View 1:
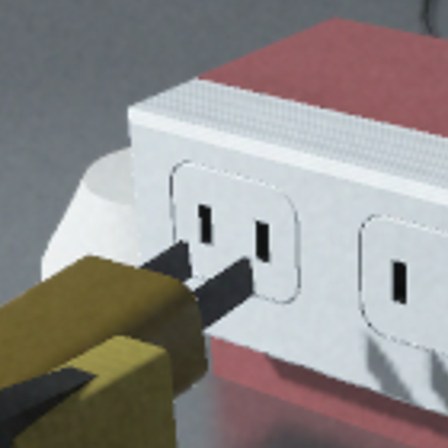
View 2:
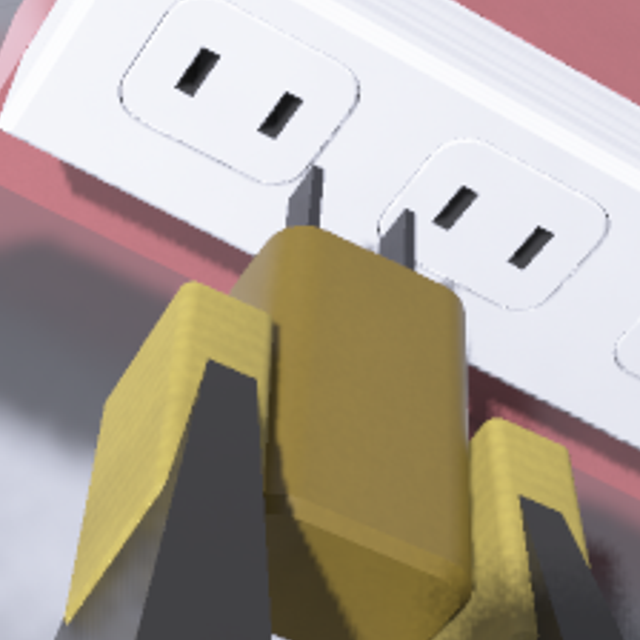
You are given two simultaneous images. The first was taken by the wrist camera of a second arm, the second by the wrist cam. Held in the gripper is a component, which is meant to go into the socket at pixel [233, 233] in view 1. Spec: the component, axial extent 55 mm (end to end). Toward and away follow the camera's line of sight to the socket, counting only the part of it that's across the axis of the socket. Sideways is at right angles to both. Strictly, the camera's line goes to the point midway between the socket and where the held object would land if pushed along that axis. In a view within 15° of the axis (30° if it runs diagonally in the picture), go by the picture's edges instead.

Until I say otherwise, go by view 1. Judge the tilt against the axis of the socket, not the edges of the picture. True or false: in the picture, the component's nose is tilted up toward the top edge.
True

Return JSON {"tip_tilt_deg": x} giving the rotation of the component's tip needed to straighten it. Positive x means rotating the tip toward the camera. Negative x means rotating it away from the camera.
{"tip_tilt_deg": -2}

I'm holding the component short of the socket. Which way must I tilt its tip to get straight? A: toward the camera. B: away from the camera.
B

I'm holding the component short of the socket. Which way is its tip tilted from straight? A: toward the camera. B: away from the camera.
A

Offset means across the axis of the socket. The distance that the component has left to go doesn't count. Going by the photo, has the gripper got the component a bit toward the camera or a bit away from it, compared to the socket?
A bit toward the camera, 15 mm.
